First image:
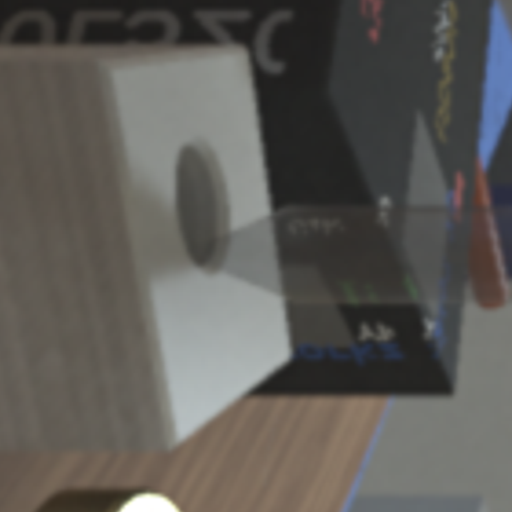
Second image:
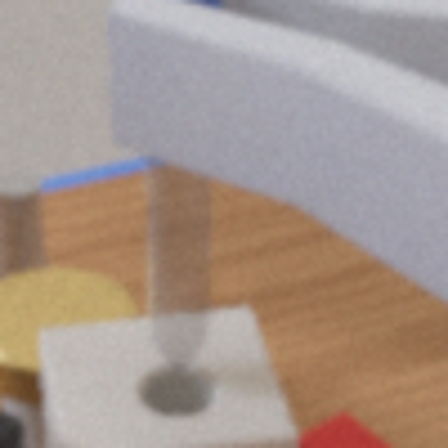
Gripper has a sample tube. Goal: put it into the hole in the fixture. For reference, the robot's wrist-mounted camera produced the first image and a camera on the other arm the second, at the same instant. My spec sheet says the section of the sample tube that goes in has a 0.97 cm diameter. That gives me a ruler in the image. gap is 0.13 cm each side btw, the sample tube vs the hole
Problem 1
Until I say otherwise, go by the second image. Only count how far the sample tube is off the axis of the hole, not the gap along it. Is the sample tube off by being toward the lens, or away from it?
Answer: Away from the lens, 5 mm.
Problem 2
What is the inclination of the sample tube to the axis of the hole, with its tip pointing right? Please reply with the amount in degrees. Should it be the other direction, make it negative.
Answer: 0
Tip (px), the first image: (209, 254)
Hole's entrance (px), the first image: (204, 206)
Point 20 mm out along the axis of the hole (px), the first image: (395, 206)
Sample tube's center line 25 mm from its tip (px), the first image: (447, 254)
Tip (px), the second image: (179, 370)
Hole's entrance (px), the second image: (178, 389)
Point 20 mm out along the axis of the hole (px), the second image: (178, 290)
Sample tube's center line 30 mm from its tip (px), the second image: (178, 219)
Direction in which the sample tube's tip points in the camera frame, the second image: [-0.08, 0.81, 0.58]
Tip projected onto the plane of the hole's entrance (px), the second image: (179, 371)
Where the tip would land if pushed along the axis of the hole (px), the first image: (208, 254)
